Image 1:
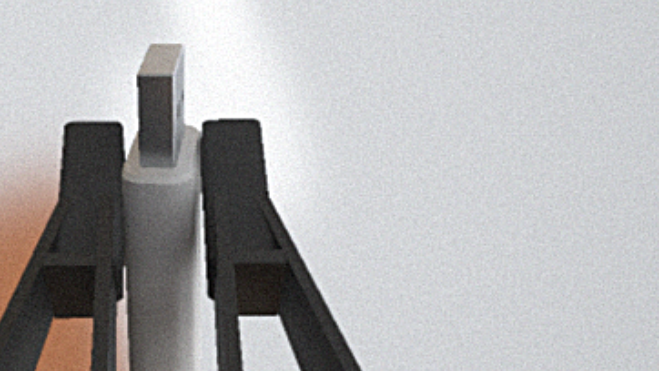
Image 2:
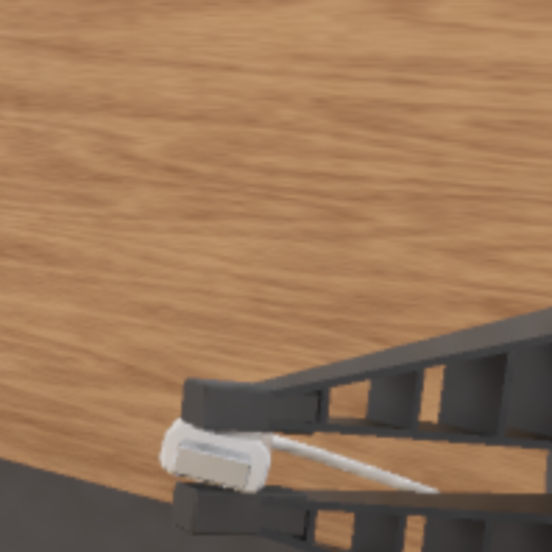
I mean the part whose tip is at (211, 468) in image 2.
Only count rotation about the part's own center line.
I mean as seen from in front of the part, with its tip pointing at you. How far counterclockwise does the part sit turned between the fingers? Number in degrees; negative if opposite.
-7

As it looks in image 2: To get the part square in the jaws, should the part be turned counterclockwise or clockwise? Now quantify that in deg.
counterclockwise, 7°

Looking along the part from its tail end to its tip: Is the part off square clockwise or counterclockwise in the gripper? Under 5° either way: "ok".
counterclockwise
